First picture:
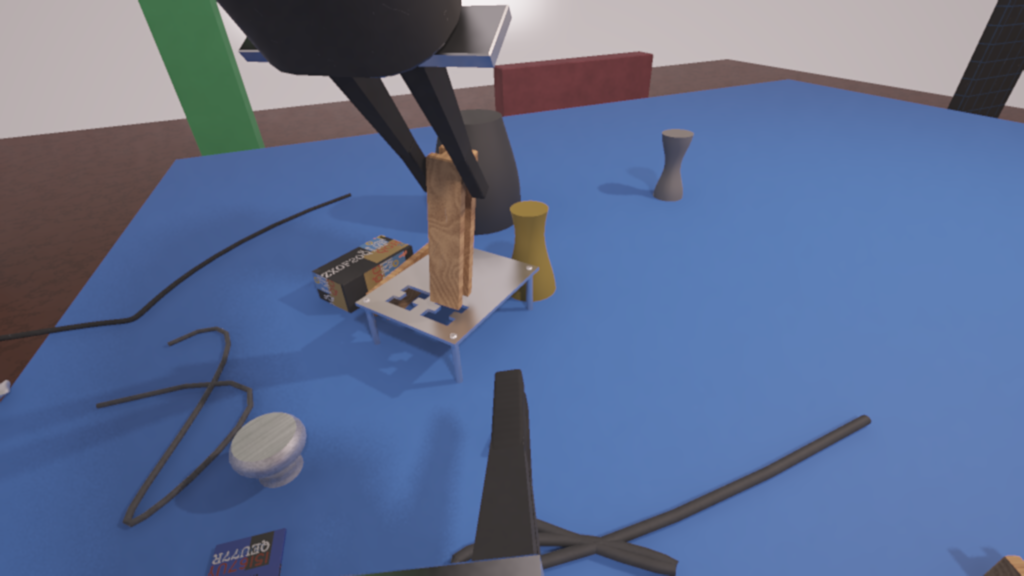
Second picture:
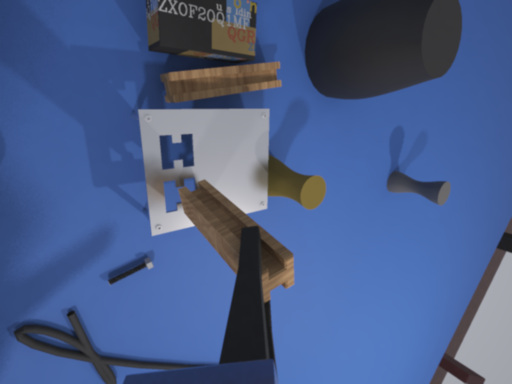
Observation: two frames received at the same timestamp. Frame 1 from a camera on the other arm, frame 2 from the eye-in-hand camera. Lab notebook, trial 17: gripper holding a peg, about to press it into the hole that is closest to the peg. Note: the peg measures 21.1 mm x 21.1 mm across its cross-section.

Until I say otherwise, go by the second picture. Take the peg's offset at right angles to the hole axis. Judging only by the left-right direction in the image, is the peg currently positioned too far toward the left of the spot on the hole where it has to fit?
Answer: No
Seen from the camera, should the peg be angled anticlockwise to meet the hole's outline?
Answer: No
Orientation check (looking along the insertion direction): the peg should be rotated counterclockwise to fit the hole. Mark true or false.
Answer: False
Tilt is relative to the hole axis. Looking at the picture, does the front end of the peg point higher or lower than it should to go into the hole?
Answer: higher
